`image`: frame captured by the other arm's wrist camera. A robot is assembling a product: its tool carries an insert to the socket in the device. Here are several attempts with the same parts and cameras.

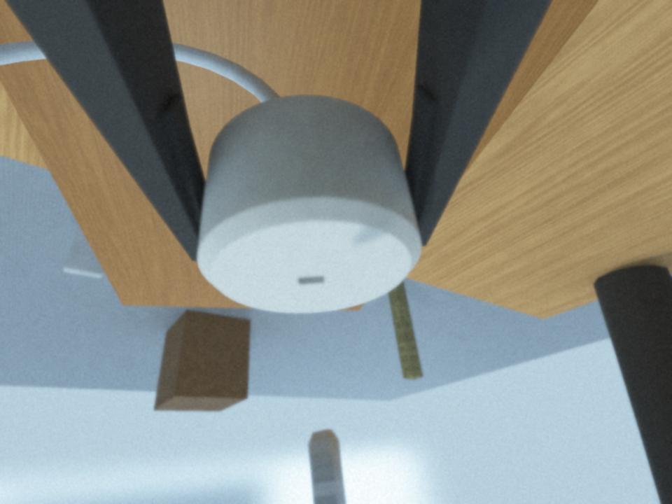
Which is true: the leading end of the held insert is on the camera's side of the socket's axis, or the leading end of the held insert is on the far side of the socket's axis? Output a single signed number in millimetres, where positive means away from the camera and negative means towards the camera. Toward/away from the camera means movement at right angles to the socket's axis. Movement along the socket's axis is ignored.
3.6

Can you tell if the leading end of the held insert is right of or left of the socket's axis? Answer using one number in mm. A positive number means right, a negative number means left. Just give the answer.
0.2

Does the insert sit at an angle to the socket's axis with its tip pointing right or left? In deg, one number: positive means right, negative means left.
-3

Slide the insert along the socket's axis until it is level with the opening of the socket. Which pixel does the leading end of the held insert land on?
(313, 288)

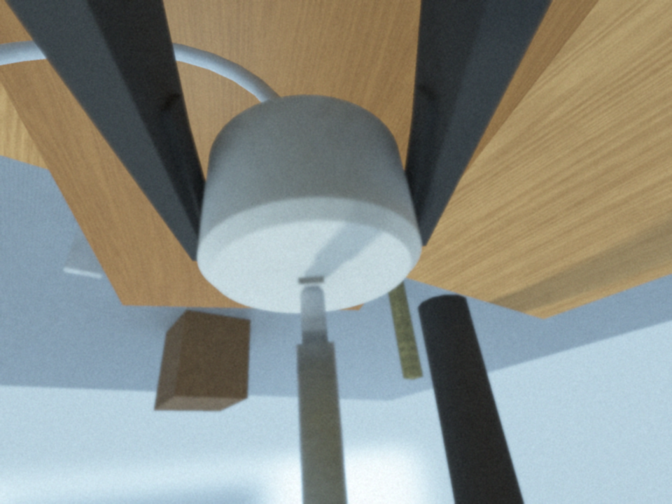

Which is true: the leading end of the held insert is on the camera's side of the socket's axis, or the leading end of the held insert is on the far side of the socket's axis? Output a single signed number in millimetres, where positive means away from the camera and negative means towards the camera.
0.0

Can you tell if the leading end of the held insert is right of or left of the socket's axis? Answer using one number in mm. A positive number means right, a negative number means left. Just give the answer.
0.0

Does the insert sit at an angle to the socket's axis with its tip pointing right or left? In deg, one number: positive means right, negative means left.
0

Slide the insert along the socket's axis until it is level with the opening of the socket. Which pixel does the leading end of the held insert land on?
(311, 280)

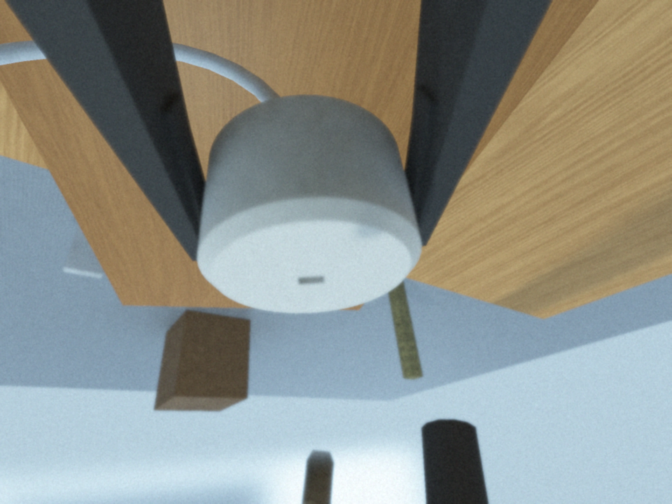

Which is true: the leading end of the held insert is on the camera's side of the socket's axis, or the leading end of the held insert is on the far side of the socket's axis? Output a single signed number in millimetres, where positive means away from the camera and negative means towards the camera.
4.0

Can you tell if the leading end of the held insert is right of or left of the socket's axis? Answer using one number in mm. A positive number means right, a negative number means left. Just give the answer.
-0.1

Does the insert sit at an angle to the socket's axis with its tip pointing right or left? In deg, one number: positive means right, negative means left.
10

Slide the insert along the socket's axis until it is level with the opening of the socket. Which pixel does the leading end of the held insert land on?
(311, 289)

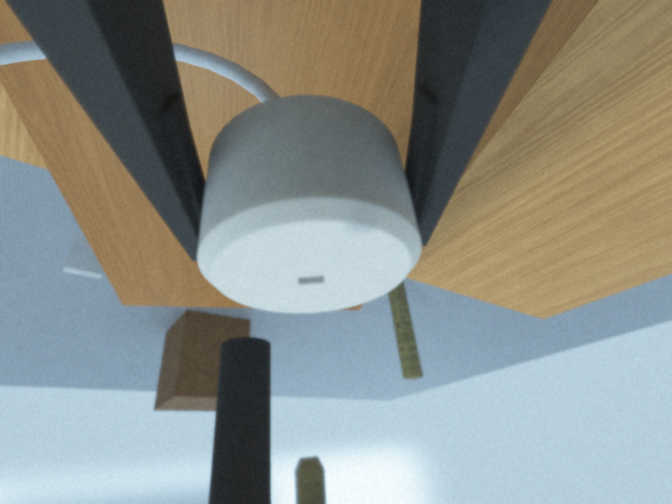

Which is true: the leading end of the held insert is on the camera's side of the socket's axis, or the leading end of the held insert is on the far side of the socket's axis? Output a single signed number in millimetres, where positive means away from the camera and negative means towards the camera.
2.3

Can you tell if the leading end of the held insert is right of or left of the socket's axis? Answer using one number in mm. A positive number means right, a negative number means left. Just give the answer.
-2.0

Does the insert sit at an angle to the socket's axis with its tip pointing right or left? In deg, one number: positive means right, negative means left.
1

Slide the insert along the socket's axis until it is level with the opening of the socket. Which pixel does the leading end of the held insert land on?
(301, 286)

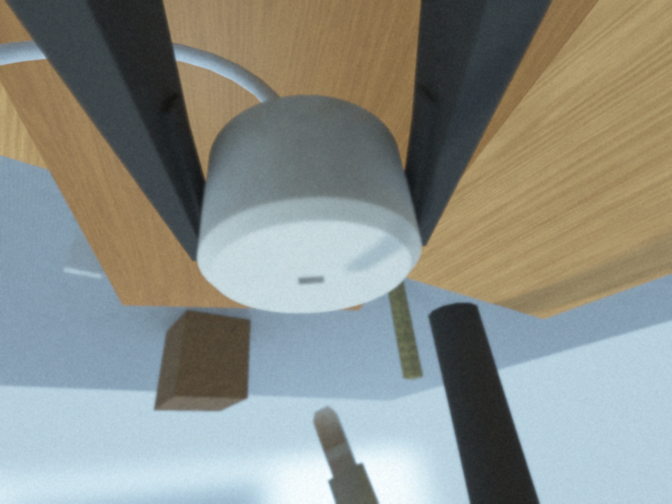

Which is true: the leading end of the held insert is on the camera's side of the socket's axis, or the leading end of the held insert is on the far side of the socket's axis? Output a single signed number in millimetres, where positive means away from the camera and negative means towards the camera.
10.8

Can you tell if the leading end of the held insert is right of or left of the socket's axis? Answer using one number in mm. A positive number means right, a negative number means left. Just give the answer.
0.5

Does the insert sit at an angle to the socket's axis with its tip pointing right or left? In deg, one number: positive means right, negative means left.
-17

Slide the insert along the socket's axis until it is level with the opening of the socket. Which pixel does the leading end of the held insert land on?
(315, 301)
